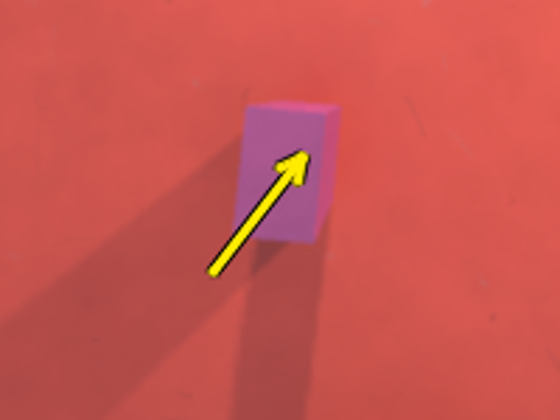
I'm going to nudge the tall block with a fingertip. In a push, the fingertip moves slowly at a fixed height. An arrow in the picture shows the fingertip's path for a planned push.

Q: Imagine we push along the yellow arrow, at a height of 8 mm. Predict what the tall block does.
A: It slides along with almost no turn.
